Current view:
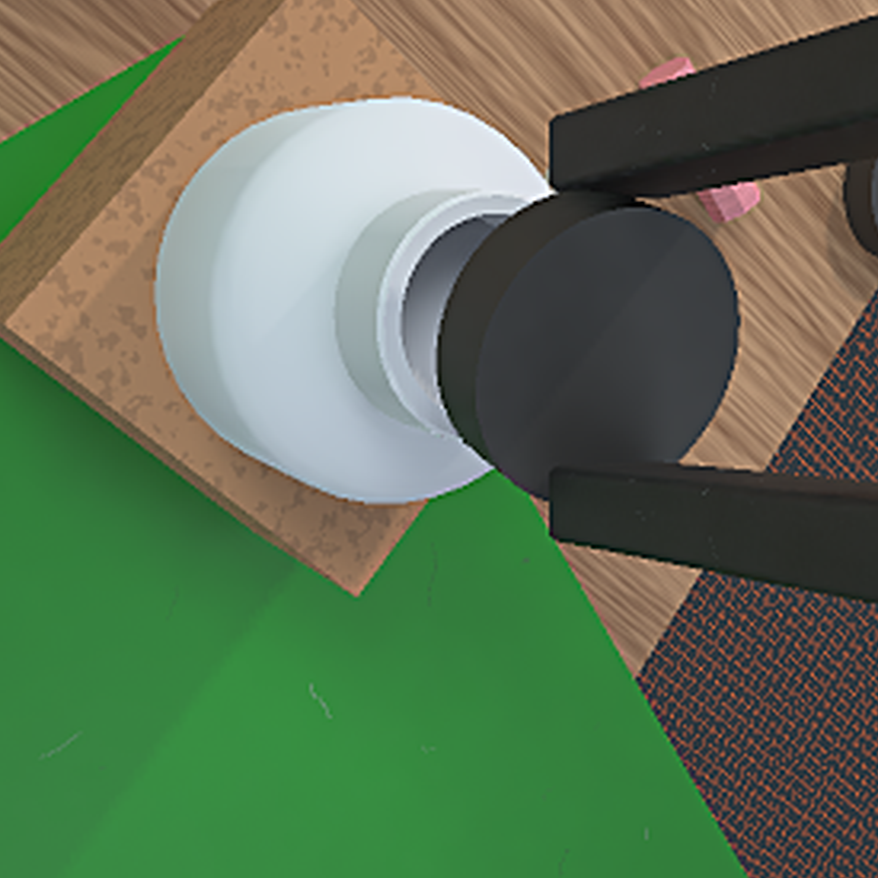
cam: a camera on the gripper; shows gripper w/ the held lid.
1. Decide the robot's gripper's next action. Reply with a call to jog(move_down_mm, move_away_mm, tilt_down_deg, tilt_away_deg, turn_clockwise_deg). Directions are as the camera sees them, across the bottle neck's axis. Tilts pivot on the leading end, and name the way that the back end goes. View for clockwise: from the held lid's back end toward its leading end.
jog(-0.5, -3.7, -13, -3, 0)

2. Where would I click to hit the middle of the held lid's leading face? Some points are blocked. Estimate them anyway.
[569, 335]

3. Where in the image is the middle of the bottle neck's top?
[495, 319]

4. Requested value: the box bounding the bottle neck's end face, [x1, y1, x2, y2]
[384, 195, 597, 440]

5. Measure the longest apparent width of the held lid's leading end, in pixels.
300

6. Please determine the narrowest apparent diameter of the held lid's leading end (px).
236

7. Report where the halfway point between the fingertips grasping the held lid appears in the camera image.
[607, 329]

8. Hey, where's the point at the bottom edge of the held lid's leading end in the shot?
[526, 473]

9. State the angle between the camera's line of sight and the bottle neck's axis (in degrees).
30

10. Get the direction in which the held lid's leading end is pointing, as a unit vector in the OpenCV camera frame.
[-0.50, -0.34, 0.80]

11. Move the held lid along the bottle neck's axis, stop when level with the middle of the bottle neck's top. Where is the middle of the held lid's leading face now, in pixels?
[515, 326]
